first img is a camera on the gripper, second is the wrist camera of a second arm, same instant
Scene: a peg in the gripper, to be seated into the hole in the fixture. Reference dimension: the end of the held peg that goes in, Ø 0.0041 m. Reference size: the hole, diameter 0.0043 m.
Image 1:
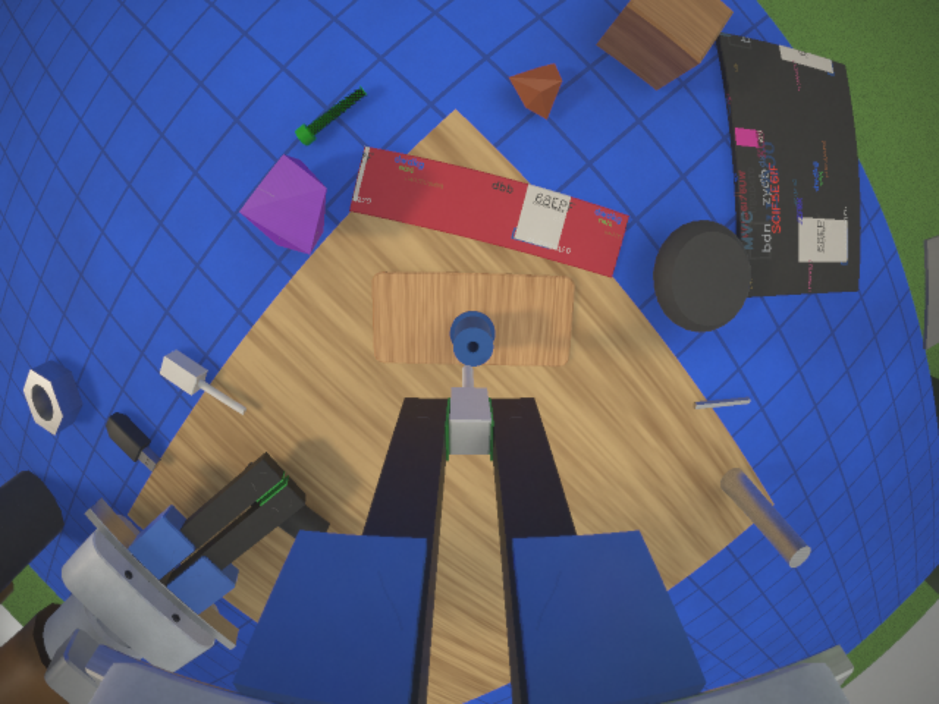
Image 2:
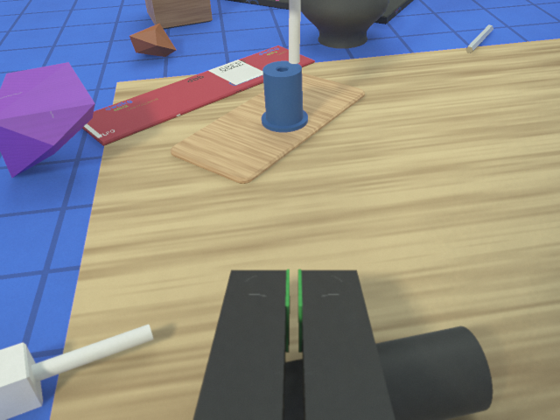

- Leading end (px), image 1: (467, 370)

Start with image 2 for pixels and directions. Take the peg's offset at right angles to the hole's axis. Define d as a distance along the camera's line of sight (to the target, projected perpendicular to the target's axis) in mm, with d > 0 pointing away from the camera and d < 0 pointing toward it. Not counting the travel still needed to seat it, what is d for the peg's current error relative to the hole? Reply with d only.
-6.2

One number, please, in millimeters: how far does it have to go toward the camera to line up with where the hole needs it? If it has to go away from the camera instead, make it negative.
-6.2 mm
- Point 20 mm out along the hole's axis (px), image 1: (474, 363)
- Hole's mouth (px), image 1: (473, 347)
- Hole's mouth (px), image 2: (282, 68)
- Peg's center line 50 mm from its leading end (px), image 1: (470, 437)

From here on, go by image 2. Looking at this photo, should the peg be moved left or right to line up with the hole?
It should be moved left.

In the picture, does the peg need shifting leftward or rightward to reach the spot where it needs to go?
It needs shifting leftward.
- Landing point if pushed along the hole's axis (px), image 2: (294, 74)
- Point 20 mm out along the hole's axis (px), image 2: (279, 17)
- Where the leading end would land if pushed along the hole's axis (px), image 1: (467, 365)

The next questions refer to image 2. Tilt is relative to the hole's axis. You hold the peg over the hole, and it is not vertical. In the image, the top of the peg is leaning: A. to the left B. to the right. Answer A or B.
B

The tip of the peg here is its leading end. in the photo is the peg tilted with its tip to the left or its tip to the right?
left
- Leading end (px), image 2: (294, 61)
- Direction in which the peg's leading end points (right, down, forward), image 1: [-0.02, -0.33, 0.94]

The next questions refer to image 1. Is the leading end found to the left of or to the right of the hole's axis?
Left

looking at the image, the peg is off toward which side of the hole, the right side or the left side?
the left side
